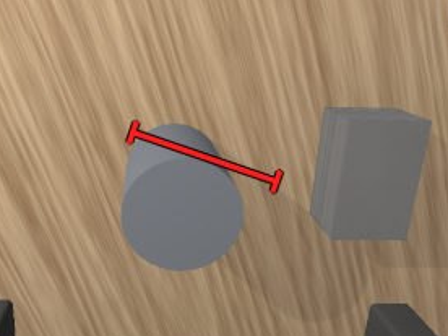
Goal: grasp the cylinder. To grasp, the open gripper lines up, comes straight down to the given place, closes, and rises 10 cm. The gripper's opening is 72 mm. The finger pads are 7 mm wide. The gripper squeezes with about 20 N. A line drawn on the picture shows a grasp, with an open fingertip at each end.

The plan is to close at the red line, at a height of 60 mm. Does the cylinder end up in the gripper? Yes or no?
No
